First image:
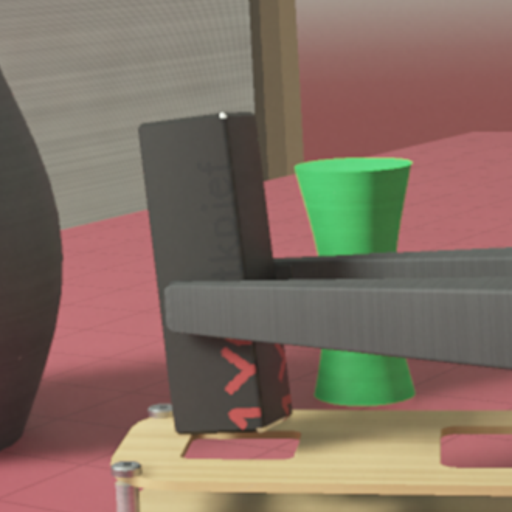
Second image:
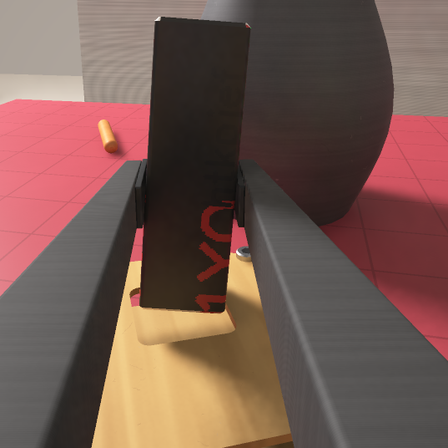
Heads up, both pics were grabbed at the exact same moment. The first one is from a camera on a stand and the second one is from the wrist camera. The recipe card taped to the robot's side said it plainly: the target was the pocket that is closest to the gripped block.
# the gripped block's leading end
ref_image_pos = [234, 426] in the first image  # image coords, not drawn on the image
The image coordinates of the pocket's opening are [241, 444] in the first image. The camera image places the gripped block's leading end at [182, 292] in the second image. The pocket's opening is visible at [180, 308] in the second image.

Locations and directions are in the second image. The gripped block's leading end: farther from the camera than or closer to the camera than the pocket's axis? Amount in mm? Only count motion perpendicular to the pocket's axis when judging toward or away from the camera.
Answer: farther, 1.5 mm
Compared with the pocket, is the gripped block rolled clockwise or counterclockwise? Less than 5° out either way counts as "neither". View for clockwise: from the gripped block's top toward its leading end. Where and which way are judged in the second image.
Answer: clockwise
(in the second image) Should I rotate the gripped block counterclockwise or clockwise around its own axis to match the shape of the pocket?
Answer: counterclockwise
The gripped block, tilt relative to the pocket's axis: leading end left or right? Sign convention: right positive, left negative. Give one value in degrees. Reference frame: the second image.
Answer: -4.7
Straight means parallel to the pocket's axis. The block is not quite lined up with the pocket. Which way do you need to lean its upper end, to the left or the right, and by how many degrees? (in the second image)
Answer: To the left, 4.7°
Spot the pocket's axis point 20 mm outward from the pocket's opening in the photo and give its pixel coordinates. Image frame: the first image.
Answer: [236, 357]
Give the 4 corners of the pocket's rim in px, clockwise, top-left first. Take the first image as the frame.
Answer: [193, 430], [302, 430], [293, 460], [177, 459]
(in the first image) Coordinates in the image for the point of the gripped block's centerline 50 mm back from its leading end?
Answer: [207, 206]
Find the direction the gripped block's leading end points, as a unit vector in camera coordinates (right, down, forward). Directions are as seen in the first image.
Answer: [0.12, 0.99, -0.05]
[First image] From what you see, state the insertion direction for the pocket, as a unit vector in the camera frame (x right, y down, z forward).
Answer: [0.06, 1.00, 0.06]
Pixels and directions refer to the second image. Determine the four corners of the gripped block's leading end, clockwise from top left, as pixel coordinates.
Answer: [148, 274], [216, 278], [220, 313], [142, 309]
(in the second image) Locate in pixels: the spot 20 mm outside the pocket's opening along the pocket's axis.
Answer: [179, 241]
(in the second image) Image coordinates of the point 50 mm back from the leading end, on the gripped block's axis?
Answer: [195, 106]
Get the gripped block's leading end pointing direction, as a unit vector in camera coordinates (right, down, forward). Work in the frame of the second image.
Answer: [-0.07, 0.98, 0.19]
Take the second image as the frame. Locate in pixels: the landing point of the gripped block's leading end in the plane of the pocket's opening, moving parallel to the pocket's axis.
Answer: [182, 305]
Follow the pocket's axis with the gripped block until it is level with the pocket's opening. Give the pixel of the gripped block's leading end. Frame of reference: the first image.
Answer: [235, 443]
